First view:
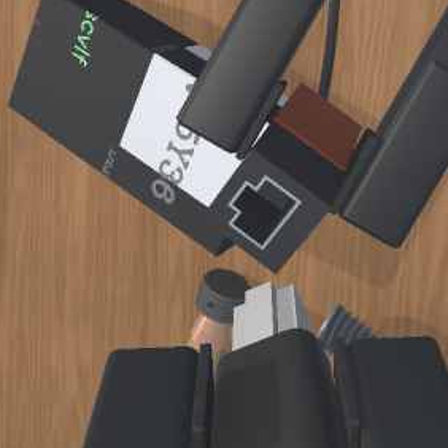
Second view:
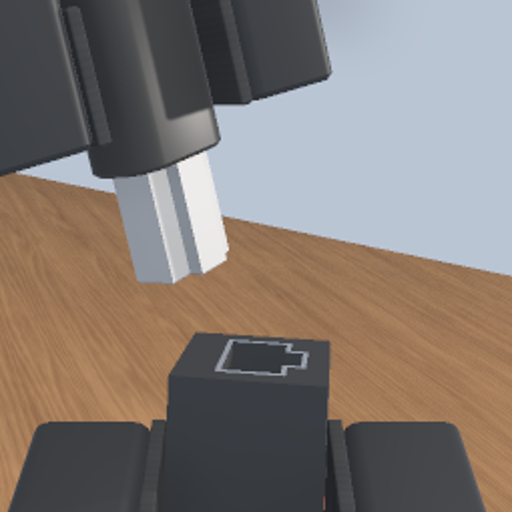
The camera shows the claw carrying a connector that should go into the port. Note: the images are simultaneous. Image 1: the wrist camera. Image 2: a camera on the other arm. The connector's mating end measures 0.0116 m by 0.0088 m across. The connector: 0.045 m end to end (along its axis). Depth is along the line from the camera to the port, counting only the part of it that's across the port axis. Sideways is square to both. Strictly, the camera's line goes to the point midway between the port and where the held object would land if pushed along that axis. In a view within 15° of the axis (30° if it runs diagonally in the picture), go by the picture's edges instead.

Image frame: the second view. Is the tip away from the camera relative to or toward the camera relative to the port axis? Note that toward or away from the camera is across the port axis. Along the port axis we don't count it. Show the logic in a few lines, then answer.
The second view: tip at [184, 267], port at [255, 356]
The first view: tip at [270, 309], port at [264, 213]
Let g be the gap along the axis, d the offset away from the second view's camera, and s the offset to the right in the second view
s ≈ -9.5 mm
In the second view it looks 11.1 mm out along the axis: 0.96 g + 0.28 d + 0.01 s = 11.1
In the first view it looks 14.1 mm out along the axis: 0.51 g + 0.86 d + 0.01 s = 14.1
Solving: g = 8.3 mm, d = 11.6 mm
Answer: Away
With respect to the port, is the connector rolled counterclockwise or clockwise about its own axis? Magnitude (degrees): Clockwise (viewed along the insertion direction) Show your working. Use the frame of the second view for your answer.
Across its tip, its midline runs from [155, 284] to [211, 251]
Matched to the port, that would run from [177, 282] to [191, 253]
So it's rolled about 32° clockwise
Answer: Clockwise, 32°
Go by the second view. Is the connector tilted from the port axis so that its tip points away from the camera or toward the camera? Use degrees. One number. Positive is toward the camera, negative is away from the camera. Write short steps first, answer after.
If it were straight, the connector would be seen about 79° from end-on
It's seen about 74° from end-on
Its back end leans 79 - 74 = 5° toward the camera, so its tip points away from the camera
Answer: -5
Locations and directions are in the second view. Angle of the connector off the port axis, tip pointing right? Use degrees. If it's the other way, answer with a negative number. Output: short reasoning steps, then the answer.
Tip at [184, 267]
30 mm back along its center line: [133, 50]
If it were straight, that would be at [192, 44]
The difference has a component of 57.4 px left
At about 7.53 px/mm, that's 57.4 / 7.53 = 7.6 mm
Its back end leans asin(7.6 / 30) = 15° that way, so its tip points right
Answer: +15
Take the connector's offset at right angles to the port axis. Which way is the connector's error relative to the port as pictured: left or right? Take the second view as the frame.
Left
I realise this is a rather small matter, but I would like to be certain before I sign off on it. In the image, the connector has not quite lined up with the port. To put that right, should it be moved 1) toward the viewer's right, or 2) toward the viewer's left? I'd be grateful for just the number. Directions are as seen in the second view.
1
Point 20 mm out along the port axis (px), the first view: [232, 269]
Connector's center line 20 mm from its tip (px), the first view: [274, 389]
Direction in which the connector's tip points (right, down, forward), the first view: [-0.01, -0.30, 0.95]
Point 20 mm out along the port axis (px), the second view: [261, 192]
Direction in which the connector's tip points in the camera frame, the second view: [0.22, 0.97, 0.10]
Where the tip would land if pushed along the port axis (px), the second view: [182, 329]
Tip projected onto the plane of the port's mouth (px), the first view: [281, 284]
